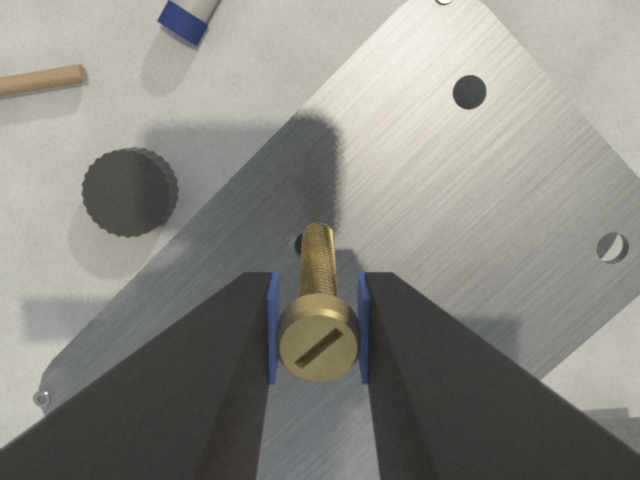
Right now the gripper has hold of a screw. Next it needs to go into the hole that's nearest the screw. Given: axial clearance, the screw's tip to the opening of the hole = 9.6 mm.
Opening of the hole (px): [310, 246]
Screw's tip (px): [318, 236]
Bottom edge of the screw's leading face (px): [318, 250]
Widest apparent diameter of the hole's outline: 32 px
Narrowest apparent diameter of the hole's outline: 31 px
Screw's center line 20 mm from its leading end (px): [318, 272]
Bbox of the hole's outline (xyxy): [294, 230, 326, 262]
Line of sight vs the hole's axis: 12°
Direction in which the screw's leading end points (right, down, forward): [0.00, -0.40, 0.92]
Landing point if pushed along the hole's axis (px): [318, 229]
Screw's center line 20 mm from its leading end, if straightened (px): [317, 254]

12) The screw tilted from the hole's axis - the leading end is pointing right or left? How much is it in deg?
0°

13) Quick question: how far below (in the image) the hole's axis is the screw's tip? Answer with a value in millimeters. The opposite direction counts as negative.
-4.7

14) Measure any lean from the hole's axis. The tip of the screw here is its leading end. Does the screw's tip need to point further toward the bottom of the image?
Yes

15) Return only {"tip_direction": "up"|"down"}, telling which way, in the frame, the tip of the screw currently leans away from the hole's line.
{"tip_direction": "up"}
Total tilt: 12°
